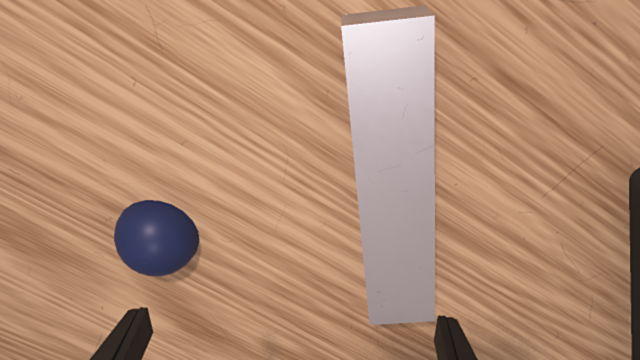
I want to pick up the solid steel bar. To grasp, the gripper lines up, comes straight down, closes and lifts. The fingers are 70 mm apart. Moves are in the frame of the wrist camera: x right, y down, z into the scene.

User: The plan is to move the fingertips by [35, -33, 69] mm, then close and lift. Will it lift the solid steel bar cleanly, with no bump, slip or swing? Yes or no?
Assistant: Yes

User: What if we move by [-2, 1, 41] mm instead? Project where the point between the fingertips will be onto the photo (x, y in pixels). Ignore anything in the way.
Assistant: [293, 291]

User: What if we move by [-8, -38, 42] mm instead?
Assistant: [275, 171]

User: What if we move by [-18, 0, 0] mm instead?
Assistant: [218, 323]

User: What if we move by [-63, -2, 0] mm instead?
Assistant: [35, 316]

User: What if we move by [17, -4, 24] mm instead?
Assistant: [353, 285]
